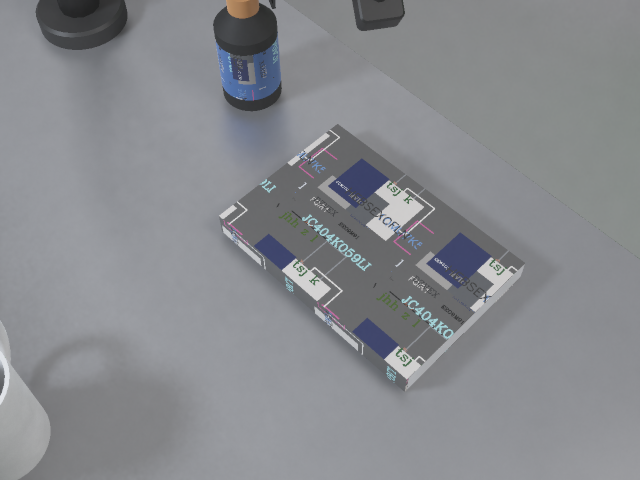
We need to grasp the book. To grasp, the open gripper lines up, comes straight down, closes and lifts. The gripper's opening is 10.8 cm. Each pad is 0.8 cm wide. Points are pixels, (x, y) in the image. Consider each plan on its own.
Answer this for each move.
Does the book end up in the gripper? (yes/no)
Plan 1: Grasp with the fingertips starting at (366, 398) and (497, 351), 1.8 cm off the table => no
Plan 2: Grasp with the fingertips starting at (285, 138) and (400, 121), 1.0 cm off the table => no
